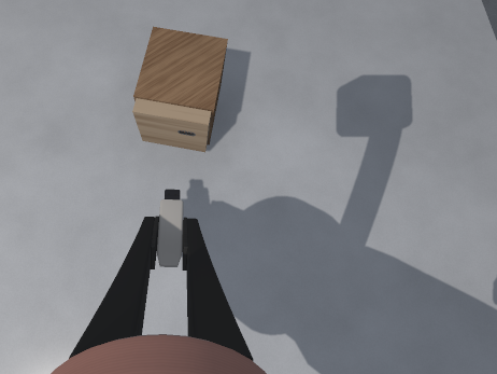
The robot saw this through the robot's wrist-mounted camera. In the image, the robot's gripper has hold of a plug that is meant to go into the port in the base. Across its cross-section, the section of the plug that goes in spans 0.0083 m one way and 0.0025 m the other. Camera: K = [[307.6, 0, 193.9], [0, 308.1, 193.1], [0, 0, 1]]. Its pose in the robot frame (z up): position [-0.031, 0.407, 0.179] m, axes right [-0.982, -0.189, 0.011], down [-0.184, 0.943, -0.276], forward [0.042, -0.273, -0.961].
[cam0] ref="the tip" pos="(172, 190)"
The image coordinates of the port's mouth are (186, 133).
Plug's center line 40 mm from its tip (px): (168, 263)
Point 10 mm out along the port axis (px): (183, 149)
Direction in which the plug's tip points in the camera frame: [0.01, -0.87, 0.49]
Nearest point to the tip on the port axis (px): (174, 190)
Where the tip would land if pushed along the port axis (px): (185, 133)
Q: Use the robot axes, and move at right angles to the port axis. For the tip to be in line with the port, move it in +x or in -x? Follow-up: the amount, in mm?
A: -x, 1 mm
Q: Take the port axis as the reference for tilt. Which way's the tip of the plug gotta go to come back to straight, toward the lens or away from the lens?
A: Toward
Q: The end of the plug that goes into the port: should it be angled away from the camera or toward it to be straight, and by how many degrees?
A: Toward the camera, 14°
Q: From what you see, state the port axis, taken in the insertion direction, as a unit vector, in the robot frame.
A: [0.00, -1.00, 0.00]
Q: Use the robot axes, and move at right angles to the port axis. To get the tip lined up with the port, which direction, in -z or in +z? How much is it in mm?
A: +z, 1 mm
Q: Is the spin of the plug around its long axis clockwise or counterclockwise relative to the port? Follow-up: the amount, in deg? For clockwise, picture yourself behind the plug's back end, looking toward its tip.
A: Unclear from this view: somewhere between 21 deg clockwise and 12 deg counterclockwise. I'd look again from closer, or from another side.
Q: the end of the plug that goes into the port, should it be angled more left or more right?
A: right
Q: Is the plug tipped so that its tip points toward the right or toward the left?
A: Its tip points toward the left.
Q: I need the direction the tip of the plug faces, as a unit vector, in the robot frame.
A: [0.17, -0.96, -0.23]
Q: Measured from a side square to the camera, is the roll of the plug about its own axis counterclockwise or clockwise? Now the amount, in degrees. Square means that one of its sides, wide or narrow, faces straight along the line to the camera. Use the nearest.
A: Unclear from this view: probably between 23 deg clockwise and 10 deg counterclockwise. A closer look or another angle would help.
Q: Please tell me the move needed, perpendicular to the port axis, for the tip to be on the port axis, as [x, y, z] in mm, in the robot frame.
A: [-0.9, 0.0, 0.7]
